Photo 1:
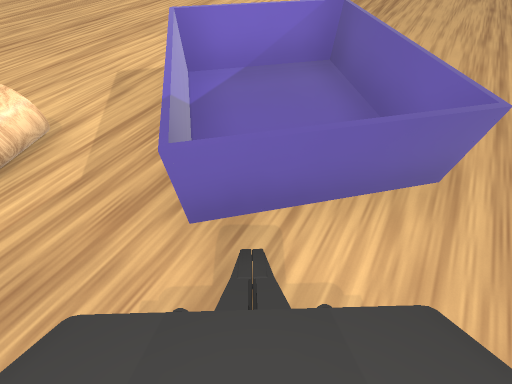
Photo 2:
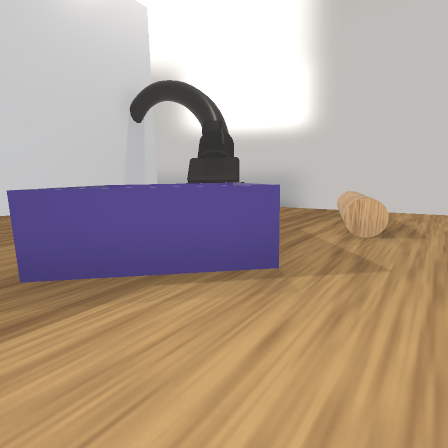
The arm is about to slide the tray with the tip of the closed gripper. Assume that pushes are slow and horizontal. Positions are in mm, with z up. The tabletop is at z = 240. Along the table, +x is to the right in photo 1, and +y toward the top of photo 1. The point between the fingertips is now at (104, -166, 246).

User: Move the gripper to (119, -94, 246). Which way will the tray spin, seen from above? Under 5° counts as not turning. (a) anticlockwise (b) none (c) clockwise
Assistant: b
